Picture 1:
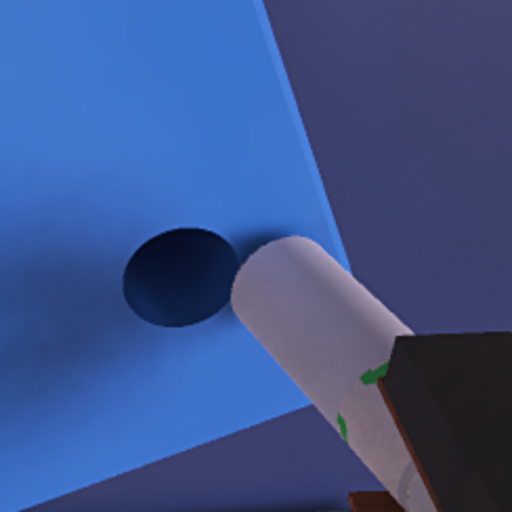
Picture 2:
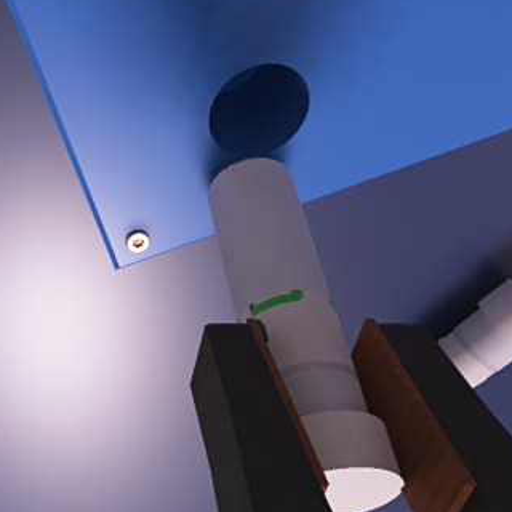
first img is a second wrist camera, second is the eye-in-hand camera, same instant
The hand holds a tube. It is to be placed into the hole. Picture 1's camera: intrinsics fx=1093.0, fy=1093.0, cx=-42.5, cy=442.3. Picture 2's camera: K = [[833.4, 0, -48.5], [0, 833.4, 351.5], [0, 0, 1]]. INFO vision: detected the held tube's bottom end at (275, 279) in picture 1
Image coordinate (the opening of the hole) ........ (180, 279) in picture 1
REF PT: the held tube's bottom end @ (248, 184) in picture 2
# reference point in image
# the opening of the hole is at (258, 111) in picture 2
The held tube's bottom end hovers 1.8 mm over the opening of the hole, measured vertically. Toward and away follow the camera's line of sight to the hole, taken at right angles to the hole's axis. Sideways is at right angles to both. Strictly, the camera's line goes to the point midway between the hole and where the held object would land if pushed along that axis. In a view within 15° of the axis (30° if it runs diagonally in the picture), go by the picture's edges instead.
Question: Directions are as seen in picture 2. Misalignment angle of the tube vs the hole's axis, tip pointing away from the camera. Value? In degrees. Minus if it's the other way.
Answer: -13
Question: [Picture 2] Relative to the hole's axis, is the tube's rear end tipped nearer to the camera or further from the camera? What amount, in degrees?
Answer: Further, 13°
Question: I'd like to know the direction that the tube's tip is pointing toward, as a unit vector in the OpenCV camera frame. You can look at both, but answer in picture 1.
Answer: [-0.27, -0.61, 0.74]
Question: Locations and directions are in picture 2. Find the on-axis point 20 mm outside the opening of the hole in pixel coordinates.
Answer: (299, 174)
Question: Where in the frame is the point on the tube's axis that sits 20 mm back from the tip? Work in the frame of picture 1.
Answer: (358, 365)
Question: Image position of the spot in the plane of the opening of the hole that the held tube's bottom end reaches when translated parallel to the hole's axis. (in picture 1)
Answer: (272, 271)
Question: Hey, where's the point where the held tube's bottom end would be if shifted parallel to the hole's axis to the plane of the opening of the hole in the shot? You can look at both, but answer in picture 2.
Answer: (245, 179)
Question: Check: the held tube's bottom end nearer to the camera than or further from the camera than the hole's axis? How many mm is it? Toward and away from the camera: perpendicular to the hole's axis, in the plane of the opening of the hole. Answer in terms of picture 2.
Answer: Further, 9.7 mm
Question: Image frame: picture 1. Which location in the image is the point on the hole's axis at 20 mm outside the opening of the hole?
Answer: (207, 370)
